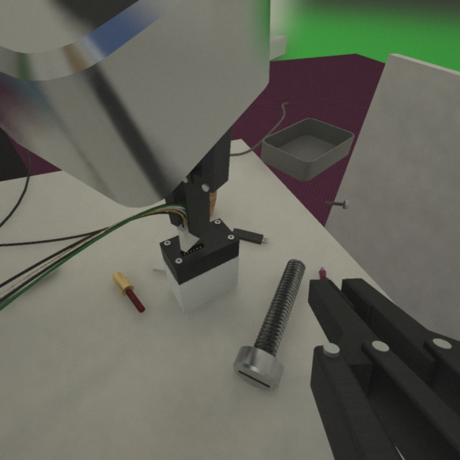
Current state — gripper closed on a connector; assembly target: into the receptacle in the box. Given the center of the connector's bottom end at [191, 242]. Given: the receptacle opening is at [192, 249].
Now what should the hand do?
Swing the connector's top 4° further from the camera, pivoting on its lower end. Roll it 23° clockwise, as seen from its top. Shift the connector 2.7 mm further from the camera. Then slide it straight in.
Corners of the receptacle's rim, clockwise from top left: [179, 252], [201, 242], [205, 246], [182, 256]
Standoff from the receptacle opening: 11.3 mm
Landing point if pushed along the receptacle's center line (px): [192, 251]
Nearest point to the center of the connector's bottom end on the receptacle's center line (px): [191, 240]
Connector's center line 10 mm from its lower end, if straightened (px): [190, 234]
